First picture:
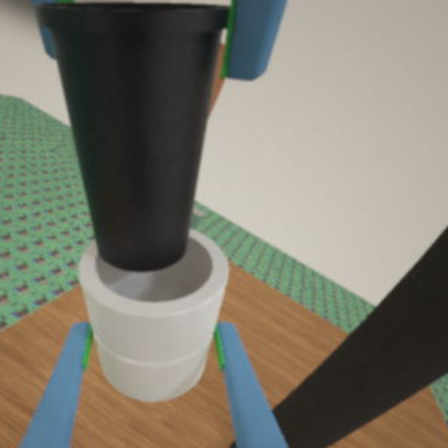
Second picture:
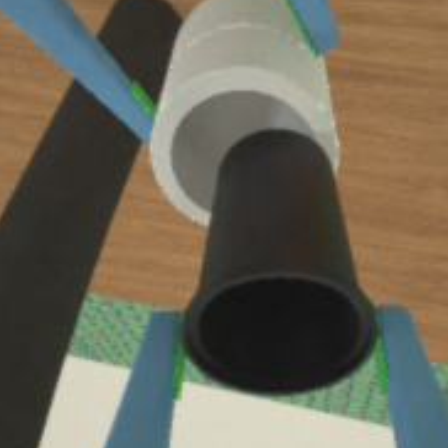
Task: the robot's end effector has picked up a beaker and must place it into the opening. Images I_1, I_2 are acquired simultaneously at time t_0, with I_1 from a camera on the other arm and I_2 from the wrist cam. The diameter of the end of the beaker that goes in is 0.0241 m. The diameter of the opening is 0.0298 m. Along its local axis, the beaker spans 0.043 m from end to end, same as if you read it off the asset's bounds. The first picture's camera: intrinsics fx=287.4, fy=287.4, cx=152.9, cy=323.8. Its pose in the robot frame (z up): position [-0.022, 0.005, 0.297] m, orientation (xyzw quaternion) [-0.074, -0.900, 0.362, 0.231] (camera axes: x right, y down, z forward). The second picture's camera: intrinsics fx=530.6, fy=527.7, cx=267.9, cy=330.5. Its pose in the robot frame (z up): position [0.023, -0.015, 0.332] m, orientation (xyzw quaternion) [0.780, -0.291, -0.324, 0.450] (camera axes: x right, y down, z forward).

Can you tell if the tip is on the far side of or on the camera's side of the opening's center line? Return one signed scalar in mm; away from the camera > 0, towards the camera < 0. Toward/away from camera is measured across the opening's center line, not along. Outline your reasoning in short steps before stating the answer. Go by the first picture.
The first picture: tip at (142, 243), opening at (153, 260)
The second picture: tip at (275, 182), opening at (245, 163)
Let g be the gap along the axis, d the offset away from the first picture's camera, and s the offset to the right in the first picture
s ≈ -3.0 mm
In the first picture it looks 4.4 mm out along the axis: 0.8 g + 0.6 d + 0.02 s = 4.4
In the second picture it looks 6.5 mm across the axis (right is positive): 0.58 d - 0.81 s = 6.5
Solving: g = 0.3 mm, d = 7.0 mm
=> 7.0
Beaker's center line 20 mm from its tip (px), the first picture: (140, 163)
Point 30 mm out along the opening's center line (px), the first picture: (154, 119)
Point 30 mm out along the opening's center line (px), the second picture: (240, 264)
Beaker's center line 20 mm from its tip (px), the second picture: (277, 246)
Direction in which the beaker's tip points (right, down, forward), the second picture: [0.00, -0.77, 0.64]
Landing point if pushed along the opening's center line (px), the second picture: (275, 181)
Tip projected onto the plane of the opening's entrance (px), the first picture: (142, 244)
